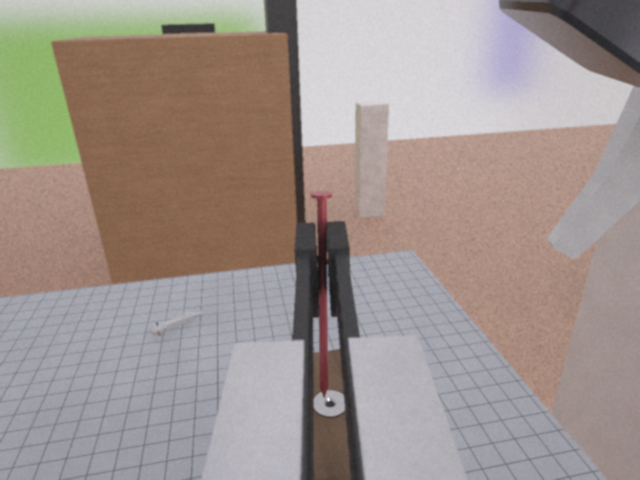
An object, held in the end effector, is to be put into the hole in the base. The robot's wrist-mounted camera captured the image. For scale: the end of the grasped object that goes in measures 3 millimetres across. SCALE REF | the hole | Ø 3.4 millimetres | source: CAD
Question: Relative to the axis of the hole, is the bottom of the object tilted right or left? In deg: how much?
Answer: 1° left
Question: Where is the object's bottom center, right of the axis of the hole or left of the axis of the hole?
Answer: left
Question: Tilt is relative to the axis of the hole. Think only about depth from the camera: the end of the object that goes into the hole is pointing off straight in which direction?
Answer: Toward the camera
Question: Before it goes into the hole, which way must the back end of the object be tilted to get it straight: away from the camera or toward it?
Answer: The back end must be tilted 8° toward the camera.
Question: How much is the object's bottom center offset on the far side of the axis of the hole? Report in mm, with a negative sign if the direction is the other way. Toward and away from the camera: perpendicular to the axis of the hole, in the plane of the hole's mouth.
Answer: -1.9
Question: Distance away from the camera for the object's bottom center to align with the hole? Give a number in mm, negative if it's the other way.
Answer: +1.9
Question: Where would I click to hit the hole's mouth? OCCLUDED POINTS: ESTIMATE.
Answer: [330, 402]
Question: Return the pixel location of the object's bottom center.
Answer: [324, 398]
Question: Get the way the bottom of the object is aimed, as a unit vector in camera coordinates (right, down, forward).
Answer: [0.01, 0.95, 0.31]
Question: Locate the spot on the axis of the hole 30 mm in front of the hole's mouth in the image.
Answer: [328, 334]
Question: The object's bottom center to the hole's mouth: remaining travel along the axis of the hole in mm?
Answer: 4.1 mm
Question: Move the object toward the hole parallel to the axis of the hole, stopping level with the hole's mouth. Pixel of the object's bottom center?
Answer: [324, 407]
